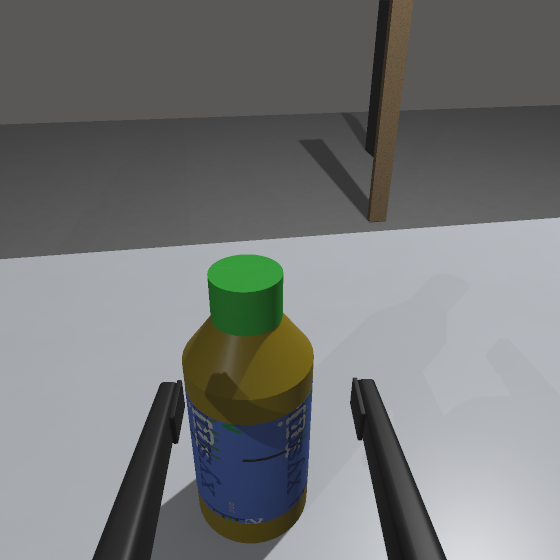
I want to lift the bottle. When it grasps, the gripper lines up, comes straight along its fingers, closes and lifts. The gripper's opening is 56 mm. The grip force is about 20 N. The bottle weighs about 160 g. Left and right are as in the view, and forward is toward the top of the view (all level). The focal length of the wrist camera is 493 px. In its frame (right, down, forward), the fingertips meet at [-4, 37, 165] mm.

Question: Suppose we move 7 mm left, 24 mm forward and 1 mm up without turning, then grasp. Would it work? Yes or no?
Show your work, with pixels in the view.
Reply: Open fingertips: [175, 343] and [324, 341]
Their height above the table: 102 mm
Way in: clear.
The fingers overlap it by 10 mm from their tips.
They meet a corner or a slope.
That's too steep for friction to hold.
Answer: No
